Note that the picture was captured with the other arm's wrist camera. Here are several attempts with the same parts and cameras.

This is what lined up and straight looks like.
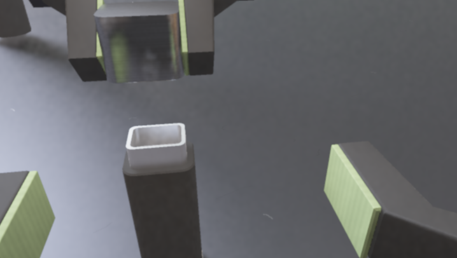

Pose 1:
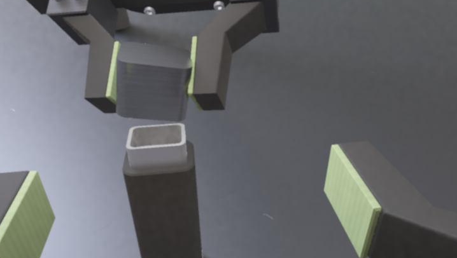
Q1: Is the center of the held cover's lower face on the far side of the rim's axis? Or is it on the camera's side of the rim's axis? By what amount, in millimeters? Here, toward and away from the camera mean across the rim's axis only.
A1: far side, 5 mm

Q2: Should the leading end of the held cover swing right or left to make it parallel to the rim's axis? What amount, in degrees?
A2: right, 10 deg

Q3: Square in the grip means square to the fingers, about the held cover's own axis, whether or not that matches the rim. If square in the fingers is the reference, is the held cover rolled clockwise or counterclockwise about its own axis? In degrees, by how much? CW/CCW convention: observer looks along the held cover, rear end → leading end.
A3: counterclockwise, 16 deg

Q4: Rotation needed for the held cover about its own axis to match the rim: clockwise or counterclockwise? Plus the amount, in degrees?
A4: clockwise, 1 deg

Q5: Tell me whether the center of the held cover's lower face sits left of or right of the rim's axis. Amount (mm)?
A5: 0 mm

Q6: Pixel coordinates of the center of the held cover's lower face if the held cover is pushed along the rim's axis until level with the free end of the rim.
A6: (155, 129)

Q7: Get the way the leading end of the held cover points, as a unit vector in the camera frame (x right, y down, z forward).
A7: [-0.18, 0.84, 0.52]
